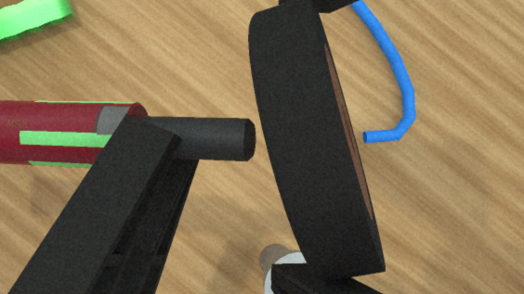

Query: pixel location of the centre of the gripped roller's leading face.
(290, 144)
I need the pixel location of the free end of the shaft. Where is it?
(252, 140)
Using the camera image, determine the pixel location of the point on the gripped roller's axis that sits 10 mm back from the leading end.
(343, 131)
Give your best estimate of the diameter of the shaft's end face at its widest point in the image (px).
34 px
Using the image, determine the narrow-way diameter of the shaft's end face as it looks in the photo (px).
6 px
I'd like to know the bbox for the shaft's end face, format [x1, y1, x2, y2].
[249, 123, 255, 156]
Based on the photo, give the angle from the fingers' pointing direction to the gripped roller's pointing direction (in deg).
60°
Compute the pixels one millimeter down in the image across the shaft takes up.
5.1
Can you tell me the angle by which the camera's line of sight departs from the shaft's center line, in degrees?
79°
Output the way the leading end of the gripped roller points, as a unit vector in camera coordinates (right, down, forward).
[-0.92, 0.25, 0.30]
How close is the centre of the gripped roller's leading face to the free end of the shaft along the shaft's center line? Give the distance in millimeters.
8 mm
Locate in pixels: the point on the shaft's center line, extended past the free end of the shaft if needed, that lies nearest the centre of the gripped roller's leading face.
(291, 141)
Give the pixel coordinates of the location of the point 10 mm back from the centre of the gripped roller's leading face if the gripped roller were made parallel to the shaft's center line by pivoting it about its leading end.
(345, 146)
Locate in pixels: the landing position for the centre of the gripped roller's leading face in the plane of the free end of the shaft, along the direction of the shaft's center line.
(250, 143)
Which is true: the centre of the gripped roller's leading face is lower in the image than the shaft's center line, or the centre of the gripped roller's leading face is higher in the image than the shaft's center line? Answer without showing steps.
lower
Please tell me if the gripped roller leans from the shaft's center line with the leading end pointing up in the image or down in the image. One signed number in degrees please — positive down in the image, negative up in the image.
16
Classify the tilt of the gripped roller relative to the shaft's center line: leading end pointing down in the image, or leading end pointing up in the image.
down
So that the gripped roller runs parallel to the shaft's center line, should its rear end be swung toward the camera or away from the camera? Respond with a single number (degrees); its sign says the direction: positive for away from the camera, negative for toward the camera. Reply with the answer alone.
1
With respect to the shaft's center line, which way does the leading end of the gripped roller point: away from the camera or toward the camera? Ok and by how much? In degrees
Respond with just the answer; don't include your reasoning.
away, 1°
